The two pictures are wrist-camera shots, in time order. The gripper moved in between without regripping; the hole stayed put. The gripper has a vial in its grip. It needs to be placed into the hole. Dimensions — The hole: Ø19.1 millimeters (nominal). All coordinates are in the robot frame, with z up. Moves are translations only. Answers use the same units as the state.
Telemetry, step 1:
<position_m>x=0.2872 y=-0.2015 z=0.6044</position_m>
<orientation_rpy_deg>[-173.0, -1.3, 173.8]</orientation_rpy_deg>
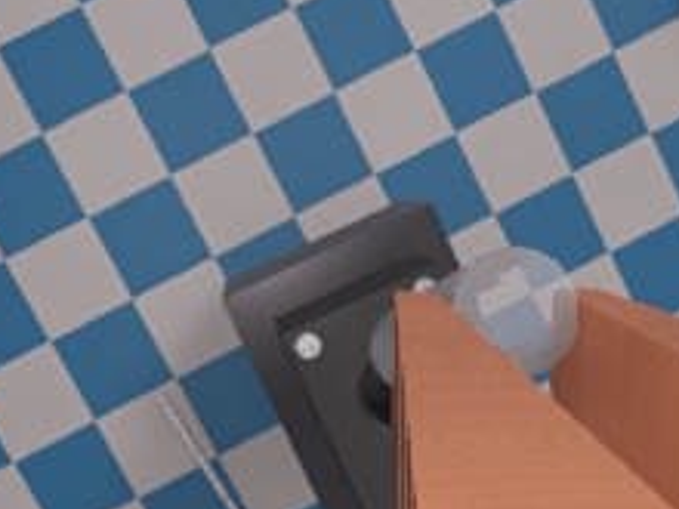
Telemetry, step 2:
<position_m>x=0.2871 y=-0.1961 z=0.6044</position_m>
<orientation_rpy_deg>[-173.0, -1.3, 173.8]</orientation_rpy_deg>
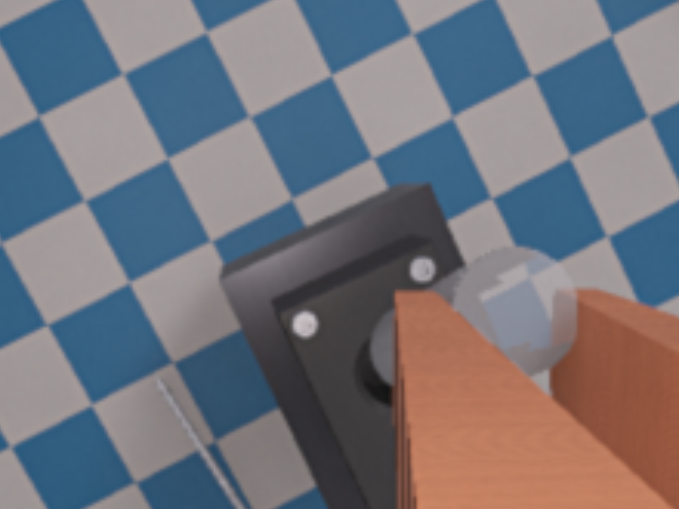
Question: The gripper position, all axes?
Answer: x=0.2871 y=-0.1961 z=0.6044

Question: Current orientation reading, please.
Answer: [-173.0, -1.3, 173.8]

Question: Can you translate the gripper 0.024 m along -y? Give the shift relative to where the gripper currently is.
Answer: x=0.0000 y=-0.0240 z=0.0000
